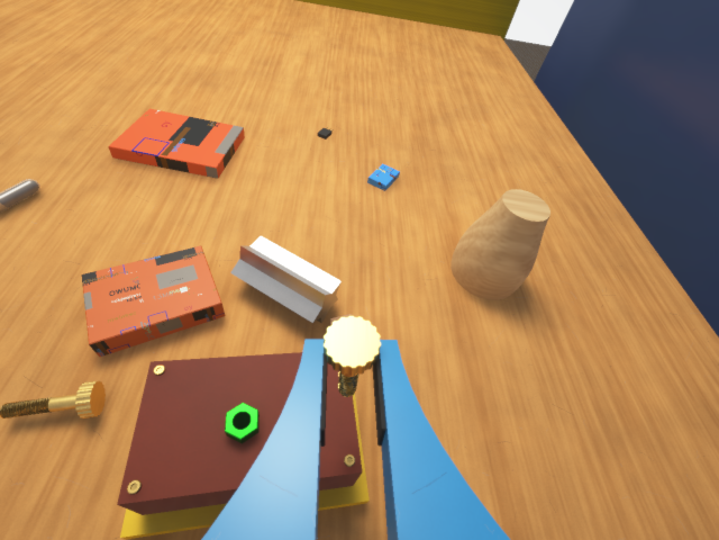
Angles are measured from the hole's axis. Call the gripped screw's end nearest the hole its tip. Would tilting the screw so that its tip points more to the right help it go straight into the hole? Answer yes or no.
no

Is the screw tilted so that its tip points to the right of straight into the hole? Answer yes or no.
yes

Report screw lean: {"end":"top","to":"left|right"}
{"end":"top","to":"left"}

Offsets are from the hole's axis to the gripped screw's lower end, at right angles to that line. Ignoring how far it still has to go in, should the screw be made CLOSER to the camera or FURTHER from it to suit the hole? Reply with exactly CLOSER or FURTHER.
CLOSER

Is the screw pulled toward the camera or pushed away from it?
pushed

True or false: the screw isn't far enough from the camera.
False

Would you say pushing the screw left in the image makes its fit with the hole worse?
No

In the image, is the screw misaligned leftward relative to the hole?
No

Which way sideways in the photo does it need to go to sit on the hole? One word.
left
